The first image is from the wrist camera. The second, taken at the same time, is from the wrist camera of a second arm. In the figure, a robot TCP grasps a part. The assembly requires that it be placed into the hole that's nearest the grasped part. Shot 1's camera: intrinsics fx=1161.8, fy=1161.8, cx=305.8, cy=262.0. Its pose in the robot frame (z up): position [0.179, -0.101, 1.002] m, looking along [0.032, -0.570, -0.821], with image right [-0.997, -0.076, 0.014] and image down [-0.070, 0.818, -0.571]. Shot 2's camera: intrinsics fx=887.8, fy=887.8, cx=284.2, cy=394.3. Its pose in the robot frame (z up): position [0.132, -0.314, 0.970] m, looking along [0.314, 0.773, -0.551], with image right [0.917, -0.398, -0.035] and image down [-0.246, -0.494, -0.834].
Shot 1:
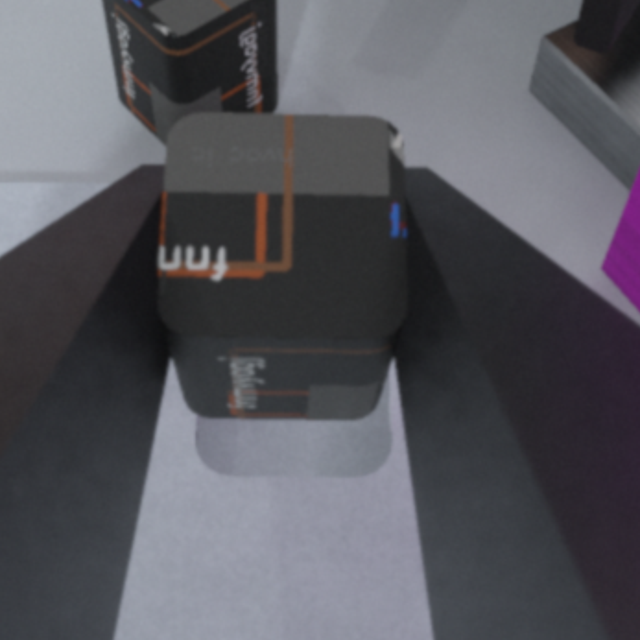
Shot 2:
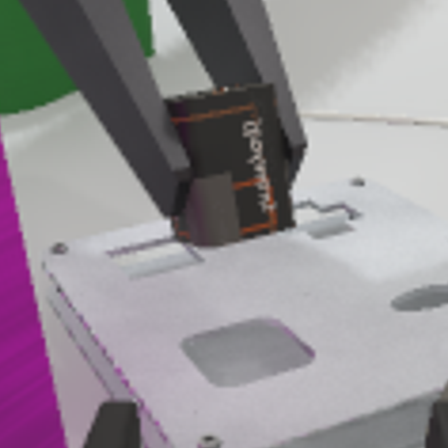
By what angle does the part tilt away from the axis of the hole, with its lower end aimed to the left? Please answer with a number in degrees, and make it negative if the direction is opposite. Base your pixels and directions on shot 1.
0
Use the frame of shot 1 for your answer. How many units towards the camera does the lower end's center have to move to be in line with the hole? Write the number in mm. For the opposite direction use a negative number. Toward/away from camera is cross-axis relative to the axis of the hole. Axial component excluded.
-5.4
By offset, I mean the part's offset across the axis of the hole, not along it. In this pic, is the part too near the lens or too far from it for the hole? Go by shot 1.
Too near
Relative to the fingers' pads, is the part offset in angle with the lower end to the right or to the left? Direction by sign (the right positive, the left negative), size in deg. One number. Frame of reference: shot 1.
-1
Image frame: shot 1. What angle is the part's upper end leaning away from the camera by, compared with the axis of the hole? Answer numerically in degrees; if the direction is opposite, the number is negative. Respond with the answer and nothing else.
-13
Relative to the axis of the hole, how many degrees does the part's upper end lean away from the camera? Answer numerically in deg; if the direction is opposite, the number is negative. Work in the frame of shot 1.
-13
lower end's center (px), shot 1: (282,324)
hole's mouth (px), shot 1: (294,388)
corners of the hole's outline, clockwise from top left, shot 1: (203,306), (386,308), (393,477), (193,475)
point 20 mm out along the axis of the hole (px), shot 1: (295,297)
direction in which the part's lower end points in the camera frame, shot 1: [-0.02, 0.37, 0.93]
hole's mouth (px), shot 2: (247,350)
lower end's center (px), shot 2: (233,232)
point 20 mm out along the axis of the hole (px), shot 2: (240,259)
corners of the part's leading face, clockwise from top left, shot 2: (169,237), (258,216), (301,226), (205,250)
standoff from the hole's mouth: 23.2 mm
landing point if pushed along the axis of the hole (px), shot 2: (241,337)
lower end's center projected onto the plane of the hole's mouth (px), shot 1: (283,429)
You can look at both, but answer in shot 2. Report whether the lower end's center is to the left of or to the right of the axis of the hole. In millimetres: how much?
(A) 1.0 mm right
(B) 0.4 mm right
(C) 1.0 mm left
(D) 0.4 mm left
C
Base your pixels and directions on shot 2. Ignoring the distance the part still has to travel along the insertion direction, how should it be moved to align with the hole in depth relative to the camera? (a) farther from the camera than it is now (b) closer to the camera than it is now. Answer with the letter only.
b
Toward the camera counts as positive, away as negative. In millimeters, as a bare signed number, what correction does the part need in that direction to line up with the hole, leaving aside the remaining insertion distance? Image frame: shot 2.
5.5
